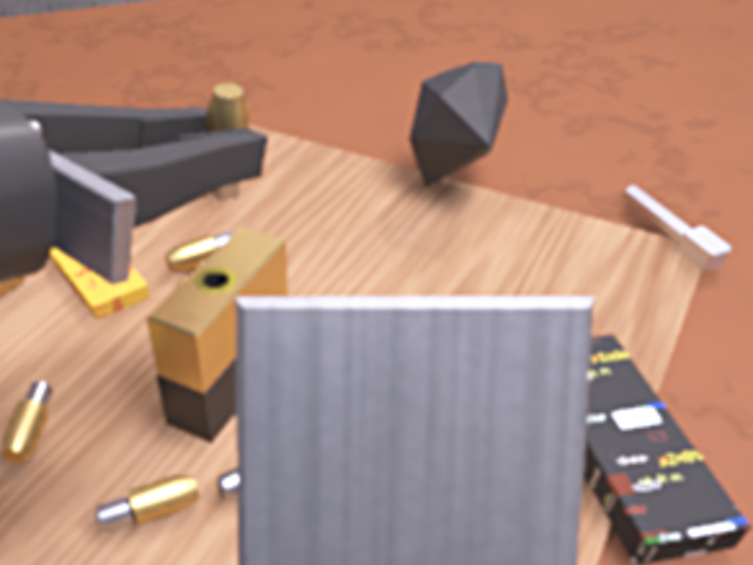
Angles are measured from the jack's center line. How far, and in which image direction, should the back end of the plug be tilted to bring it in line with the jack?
6° to the left
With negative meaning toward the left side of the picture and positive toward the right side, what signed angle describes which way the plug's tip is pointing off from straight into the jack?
-6°
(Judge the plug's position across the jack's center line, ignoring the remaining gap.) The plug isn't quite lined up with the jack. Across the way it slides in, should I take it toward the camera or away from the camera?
toward
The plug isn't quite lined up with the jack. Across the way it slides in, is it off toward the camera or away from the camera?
away
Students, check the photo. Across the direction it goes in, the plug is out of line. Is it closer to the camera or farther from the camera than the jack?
Farther
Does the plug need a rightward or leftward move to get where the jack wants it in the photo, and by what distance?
Leftward, 7 mm
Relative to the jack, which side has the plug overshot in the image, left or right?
Right
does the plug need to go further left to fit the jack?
yes
